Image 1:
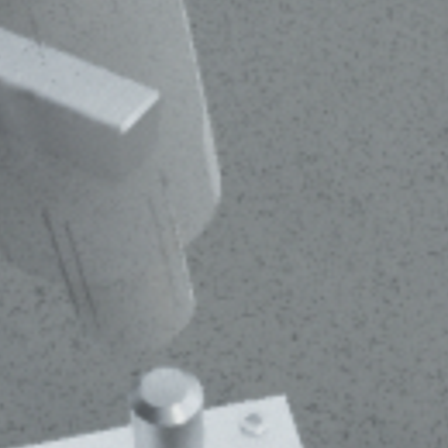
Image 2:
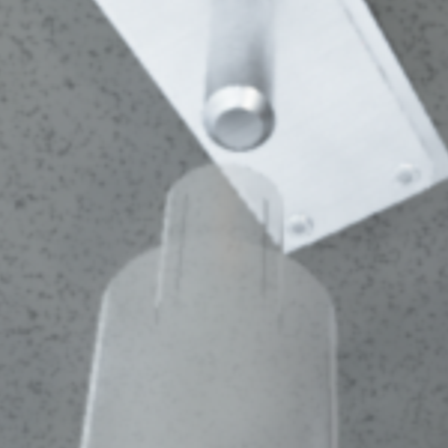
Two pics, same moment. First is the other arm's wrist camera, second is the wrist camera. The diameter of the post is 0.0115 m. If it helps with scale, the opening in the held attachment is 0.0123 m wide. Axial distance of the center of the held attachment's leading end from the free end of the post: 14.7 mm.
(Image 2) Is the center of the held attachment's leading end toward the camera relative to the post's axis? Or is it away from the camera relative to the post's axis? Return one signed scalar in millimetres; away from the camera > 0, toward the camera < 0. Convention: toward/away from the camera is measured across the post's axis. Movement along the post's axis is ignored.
4.1
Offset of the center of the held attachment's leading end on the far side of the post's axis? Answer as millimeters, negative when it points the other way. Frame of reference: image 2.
4.1
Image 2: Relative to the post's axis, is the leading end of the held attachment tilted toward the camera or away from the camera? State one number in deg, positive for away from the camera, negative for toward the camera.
-7
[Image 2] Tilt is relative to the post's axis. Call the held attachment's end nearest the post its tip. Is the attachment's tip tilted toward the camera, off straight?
Yes.
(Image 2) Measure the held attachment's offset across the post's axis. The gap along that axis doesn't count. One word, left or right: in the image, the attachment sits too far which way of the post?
left
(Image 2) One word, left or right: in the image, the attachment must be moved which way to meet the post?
right
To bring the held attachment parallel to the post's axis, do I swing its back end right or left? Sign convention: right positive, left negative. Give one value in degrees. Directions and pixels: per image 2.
1
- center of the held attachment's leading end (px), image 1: [136, 311]
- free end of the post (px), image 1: [164, 387]
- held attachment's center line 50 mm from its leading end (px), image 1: [52, 26]
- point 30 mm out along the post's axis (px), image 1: [150, 253]
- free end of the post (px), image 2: [238, 127]
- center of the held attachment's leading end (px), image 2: [225, 206]
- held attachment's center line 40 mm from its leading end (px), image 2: [211, 428]
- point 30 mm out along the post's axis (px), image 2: [233, 250]
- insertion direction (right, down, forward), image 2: [0.00, -0.73, 0.68]
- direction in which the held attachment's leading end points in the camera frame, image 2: [0.02, -0.81, 0.59]
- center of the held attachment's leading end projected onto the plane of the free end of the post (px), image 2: [228, 149]
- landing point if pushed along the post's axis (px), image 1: [143, 373]
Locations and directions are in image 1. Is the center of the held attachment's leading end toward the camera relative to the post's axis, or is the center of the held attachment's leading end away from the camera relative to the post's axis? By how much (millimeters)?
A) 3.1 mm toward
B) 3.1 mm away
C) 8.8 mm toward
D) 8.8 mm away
B
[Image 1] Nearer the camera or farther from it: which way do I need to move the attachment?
Nearer the camera.
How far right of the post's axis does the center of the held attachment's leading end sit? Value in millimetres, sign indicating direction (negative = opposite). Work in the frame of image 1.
-3.0
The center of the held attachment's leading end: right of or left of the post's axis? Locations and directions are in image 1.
left
